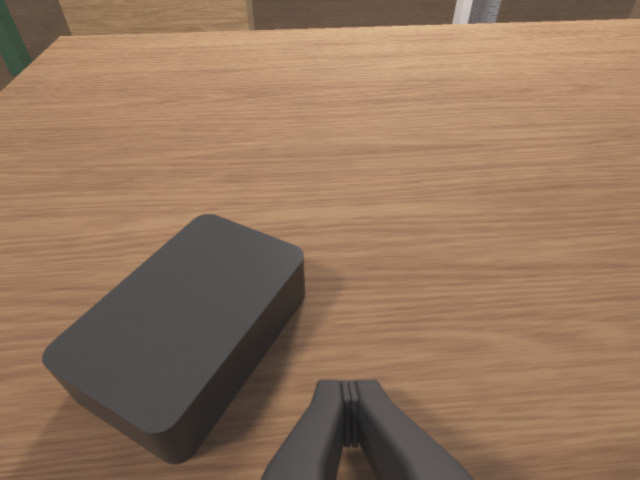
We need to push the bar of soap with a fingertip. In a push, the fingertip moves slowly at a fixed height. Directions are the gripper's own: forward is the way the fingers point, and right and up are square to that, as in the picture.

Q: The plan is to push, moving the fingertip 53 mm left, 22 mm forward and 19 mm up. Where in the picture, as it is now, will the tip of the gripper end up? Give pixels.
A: (209, 330)

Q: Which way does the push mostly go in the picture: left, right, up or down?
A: left

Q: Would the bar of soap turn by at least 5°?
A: No
